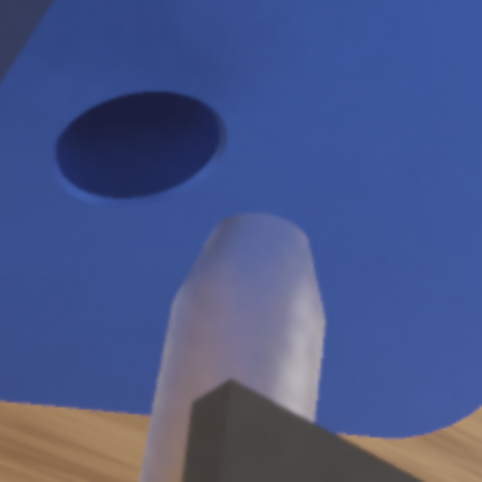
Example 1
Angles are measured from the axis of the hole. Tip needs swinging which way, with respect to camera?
Toward the camera.

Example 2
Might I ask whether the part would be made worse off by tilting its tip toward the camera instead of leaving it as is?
No

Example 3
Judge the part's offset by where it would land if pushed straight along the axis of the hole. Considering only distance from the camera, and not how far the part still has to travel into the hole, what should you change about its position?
Move it closer to the camera

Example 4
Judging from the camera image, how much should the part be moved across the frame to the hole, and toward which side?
6.7 mm toward the left

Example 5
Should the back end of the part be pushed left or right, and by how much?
Right, 18.9°

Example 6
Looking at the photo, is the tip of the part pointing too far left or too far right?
It's pointing too far right.
